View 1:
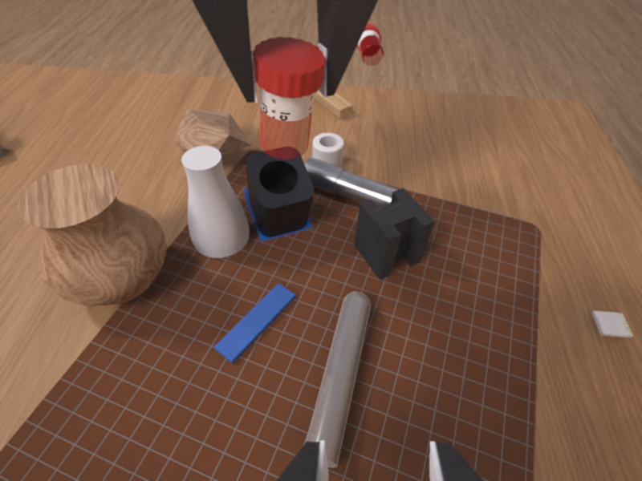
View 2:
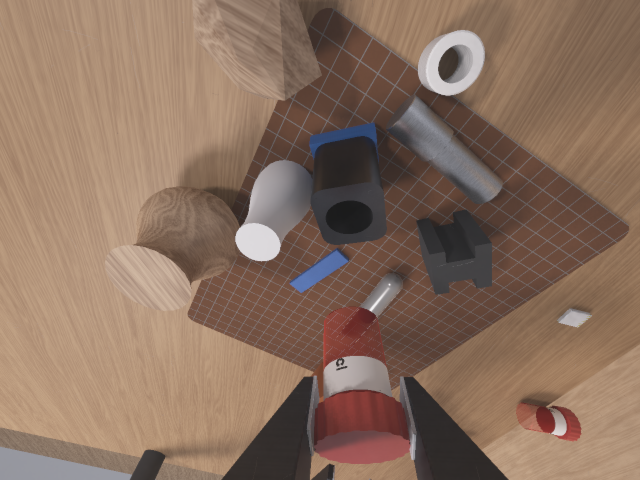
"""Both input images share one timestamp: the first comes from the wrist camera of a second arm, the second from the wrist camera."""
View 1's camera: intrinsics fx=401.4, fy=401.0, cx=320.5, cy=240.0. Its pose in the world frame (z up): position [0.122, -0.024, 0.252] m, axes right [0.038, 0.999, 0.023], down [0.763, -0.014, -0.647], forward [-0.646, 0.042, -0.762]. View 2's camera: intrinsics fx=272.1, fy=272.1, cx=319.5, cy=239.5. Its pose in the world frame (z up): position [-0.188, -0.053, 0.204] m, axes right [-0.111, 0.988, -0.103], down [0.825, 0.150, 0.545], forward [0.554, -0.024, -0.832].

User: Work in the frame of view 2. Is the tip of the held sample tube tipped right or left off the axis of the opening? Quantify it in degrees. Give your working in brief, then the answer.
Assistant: Tip at [350, 322]
50 mm back along its center line: [360, 433]
If it were straight, that would be at [355, 440]
The difference has a component of 5.9 px right
At about 2.57 px/mm, that's 5.9 / 2.57 = 2.3 mm
Its rear end leans asin(2.3 / 50) = 3° that way, so its tip points left
Answer: Left, 3°
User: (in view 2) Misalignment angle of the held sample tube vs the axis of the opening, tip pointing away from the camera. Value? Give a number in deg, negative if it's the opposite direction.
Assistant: 13
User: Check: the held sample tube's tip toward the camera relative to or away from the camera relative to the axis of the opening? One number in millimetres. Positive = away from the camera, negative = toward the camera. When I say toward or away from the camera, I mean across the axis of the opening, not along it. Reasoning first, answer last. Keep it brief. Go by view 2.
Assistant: View 2: tip at [350, 322], opening at [349, 218]
View 1: tip at [284, 144], opening at [278, 177]
Let g be the gap along the axis, d the offset away from view 2's camera, and s the offset to the right in view 2
s ≈ -1.6 mm
In view 2 it looks 54.6 mm out along the axis: 0.71 g + 0.71 d = 54.6
In view 1 it looks 19.1 mm out along the axis: 0.55 g - 0.81 d + 0.18 s = 19.1
Solving: g = 60.1 mm, d = 16.8 mm
Answer: 16.8
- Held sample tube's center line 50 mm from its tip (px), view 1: [289, 64]
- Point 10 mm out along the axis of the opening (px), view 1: [279, 169]
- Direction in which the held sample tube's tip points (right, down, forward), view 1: [-0.12, 0.61, 0.78]
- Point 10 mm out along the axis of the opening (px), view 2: [349, 230]
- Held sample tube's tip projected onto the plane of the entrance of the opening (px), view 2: [347, 236]
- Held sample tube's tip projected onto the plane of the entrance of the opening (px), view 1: [280, 196]
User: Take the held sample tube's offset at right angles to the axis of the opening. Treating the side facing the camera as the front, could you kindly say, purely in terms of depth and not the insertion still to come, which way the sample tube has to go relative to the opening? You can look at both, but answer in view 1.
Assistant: Toward the back
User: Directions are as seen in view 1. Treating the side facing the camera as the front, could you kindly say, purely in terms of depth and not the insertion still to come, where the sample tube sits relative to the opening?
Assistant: In front of it
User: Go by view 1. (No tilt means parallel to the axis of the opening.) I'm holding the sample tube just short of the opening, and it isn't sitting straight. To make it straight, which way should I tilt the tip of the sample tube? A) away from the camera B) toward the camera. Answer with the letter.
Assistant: A
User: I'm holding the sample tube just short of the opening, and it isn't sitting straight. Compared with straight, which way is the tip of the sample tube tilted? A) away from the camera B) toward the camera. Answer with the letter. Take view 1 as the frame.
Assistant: B
